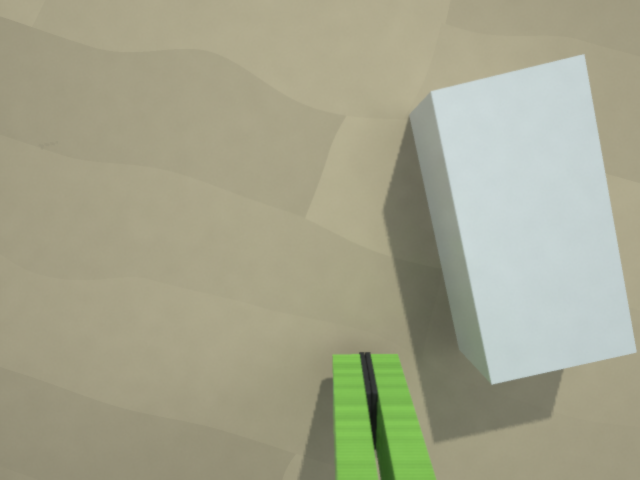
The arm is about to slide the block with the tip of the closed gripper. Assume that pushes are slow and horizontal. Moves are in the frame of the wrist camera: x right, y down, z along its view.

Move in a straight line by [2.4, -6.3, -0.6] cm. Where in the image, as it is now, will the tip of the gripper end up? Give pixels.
[462, 129]

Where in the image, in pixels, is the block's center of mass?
[512, 222]

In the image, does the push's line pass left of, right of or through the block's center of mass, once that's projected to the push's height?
Left of it

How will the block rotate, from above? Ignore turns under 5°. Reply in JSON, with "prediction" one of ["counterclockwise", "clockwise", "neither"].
{"prediction": "clockwise"}
